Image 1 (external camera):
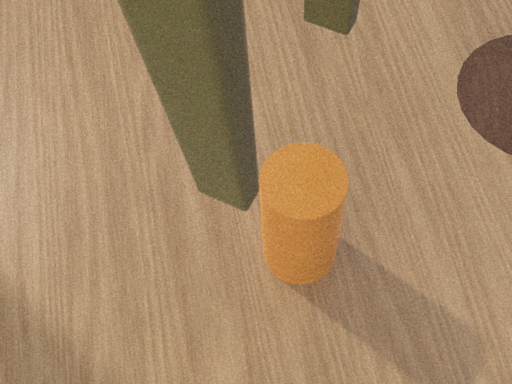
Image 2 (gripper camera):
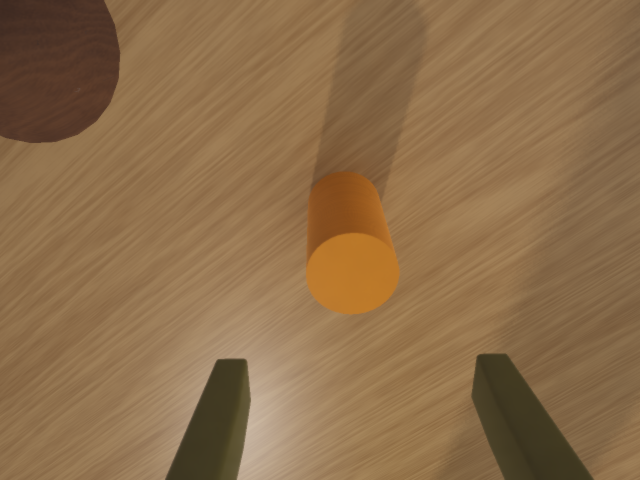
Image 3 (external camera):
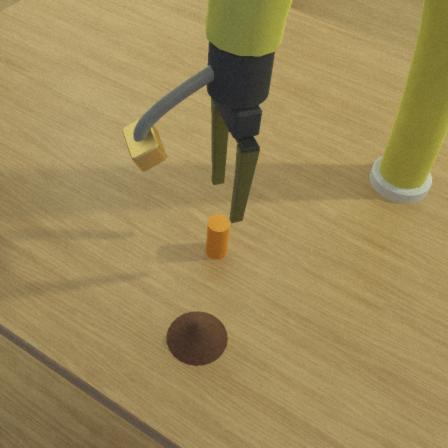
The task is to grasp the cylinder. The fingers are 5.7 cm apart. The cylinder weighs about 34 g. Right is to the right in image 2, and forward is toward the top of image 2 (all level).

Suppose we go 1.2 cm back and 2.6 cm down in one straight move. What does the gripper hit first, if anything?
Nothing
